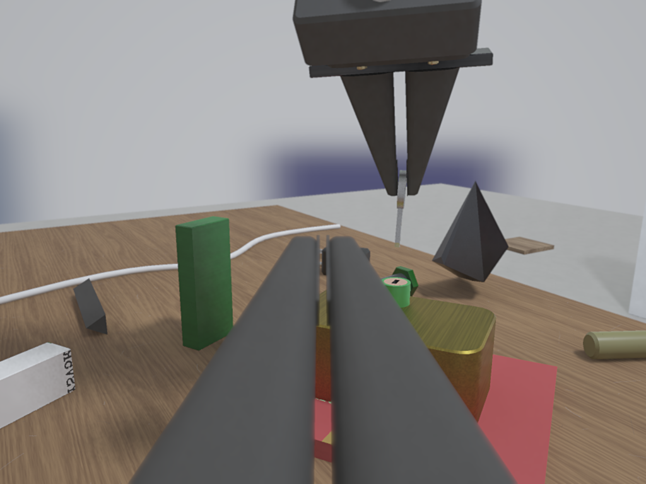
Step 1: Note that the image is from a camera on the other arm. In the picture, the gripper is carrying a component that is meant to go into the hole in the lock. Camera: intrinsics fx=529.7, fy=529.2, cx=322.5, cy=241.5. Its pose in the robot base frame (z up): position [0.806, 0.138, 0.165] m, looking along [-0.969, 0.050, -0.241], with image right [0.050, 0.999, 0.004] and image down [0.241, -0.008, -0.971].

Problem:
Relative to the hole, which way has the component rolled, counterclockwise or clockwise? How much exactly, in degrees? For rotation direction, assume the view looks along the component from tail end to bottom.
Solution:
Hard to tell from this view: probably between 10.0° clockwise and 25.0° counterclockwise. A closer look or another angle would help.
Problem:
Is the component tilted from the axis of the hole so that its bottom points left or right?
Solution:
Left
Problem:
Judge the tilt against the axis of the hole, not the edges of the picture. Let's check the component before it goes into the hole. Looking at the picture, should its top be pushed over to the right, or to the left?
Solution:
Left
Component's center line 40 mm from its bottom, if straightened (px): (399, 178)
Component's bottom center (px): (397, 247)
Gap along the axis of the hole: 21.2 mm
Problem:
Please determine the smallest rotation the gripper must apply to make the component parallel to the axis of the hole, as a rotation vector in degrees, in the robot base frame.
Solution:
[4, 6, 0]
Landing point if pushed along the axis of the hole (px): (395, 281)
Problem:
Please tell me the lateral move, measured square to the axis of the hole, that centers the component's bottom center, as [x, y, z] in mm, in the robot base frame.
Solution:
[0.1, -0.1, 0.0]
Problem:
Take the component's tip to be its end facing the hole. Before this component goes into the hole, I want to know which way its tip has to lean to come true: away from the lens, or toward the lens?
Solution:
Away from the lens
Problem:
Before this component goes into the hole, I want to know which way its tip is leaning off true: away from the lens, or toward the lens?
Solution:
Toward the lens
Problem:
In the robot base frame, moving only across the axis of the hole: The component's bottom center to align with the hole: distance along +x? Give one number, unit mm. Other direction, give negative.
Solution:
0.1
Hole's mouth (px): (395, 281)
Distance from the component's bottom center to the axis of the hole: 0.1 mm
